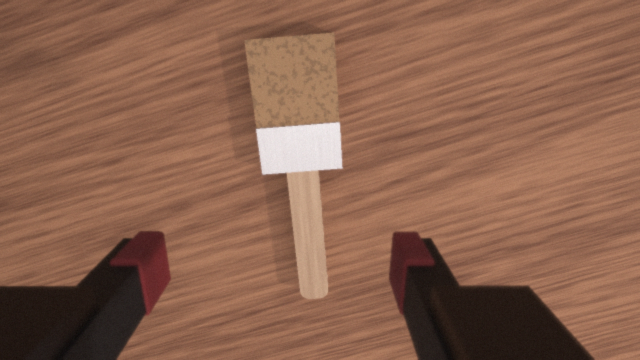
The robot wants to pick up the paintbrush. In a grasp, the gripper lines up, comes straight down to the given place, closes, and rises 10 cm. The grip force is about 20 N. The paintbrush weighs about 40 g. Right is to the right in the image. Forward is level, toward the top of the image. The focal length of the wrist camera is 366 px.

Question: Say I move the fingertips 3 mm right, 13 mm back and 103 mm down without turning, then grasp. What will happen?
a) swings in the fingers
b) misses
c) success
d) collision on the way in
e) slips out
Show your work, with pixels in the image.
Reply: Open fingertips: [242, 181] and [359, 181]
Their height above the table: 6 mm
Way in: clear.
The fingers overlap it by 7 mm from their tips.
Width at the pads: 32 mm
Once gripped, the pads press on it about 5° from head-on.
Weight: about 40 g
Center of mass: [301, 158], 13 mm horizontally from the middle of where it's gripped
The pads can hold that.
Answer: c

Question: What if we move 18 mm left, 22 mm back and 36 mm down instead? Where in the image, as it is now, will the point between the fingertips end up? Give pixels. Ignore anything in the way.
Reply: [246, 255]

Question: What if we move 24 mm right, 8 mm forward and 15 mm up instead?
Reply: [363, 261]

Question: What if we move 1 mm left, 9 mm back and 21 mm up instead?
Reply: [270, 327]

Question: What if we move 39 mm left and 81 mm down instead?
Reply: [218, 172]

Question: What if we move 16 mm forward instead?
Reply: [277, 208]

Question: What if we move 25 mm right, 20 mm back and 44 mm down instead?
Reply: [345, 241]

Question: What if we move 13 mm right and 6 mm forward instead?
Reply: [320, 239]
